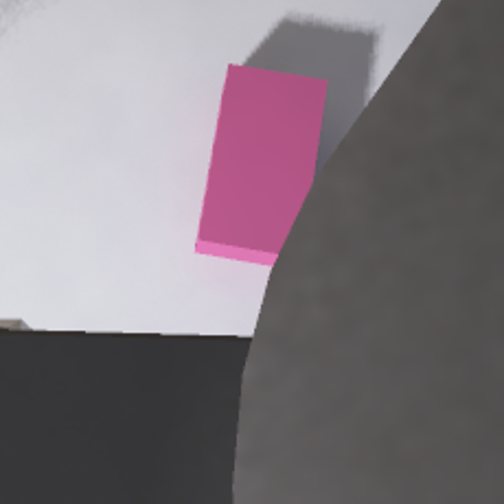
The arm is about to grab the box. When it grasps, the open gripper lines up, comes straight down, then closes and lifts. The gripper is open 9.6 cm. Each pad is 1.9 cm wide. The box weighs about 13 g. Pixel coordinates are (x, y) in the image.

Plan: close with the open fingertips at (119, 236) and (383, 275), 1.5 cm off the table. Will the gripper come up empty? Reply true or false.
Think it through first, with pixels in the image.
Way in: clear.
The fingers overlap it by 0.6 cm from their tips.
Width at the pads: 3.6 cm
Once gripped, the pads press on it head-on.
Weight: about 13 g
Center of mass: (259, 167), 3.2 cm horizontally from the middle of where it's gripped
The pads can hold that.
Answer: false
